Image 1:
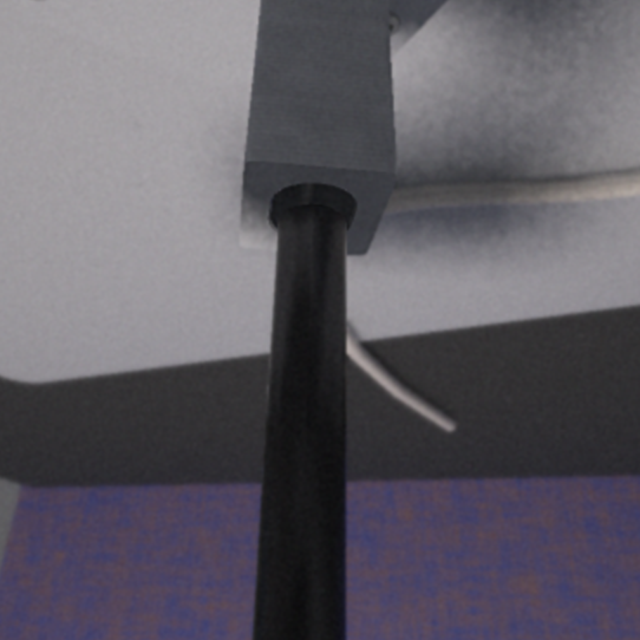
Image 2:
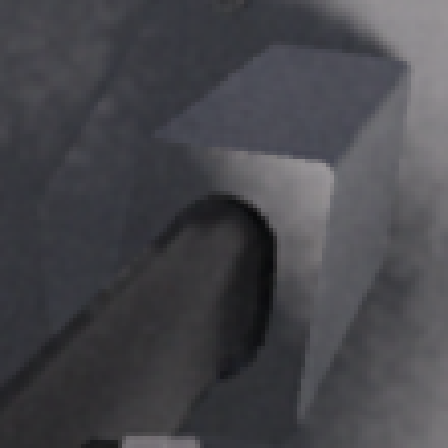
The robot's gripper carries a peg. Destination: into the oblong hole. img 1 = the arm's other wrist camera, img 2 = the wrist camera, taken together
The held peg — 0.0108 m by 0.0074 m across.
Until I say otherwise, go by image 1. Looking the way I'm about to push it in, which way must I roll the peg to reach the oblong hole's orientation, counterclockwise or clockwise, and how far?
Clockwise, 5.7°.
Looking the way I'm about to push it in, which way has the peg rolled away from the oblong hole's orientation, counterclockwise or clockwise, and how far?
Counterclockwise, 5.7°.
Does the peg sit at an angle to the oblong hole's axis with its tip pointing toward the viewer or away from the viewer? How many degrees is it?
Toward, 0.2°
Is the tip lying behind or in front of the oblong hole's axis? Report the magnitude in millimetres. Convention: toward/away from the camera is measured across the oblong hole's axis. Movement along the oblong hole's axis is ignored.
Behind, 1.0 mm
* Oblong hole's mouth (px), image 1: (311, 213)
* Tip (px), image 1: (312, 226)
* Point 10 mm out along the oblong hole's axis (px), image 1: (309, 300)
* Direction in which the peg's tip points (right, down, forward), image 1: [0.02, -0.82, 0.57]
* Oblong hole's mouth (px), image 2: (214, 288)
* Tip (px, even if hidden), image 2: (210, 277)
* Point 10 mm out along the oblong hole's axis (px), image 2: (178, 332)
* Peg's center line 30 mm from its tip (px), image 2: (79, 431)
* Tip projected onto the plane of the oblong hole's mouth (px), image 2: (214, 273)
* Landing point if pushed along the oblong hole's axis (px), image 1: (312, 218)
